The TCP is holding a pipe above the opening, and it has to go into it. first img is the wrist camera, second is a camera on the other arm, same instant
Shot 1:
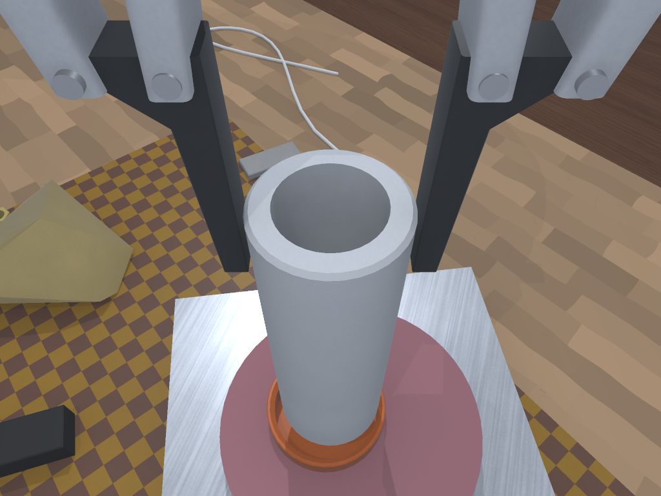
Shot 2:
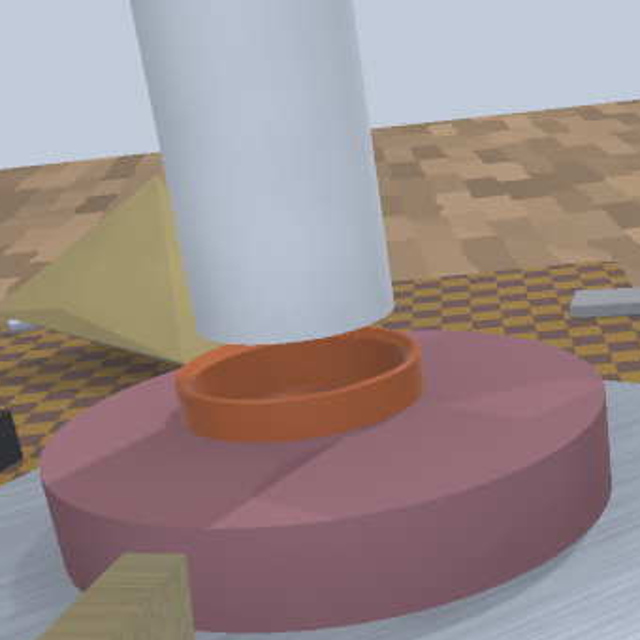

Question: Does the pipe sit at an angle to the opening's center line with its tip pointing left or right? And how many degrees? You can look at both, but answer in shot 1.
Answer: 0°
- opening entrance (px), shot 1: (326, 403)
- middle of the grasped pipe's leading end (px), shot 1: (330, 395)
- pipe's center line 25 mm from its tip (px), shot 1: (330, 370)
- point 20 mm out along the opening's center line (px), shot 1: (325, 385)
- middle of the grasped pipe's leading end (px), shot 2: (296, 315)
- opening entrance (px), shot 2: (298, 360)
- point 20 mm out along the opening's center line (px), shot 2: (281, 264)
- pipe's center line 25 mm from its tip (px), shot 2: (275, 190)
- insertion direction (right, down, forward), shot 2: [0.08, 0.90, 0.44]
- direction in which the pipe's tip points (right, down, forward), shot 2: [0.08, 0.90, 0.43]
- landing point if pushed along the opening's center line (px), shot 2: (304, 361)
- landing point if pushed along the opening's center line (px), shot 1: (330, 403)
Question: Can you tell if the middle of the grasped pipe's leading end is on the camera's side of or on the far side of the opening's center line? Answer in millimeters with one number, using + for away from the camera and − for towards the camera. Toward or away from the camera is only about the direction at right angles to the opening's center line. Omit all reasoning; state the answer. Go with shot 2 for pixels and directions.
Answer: -1.3
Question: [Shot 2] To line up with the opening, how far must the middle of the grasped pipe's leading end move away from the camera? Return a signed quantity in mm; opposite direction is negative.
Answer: 1.3
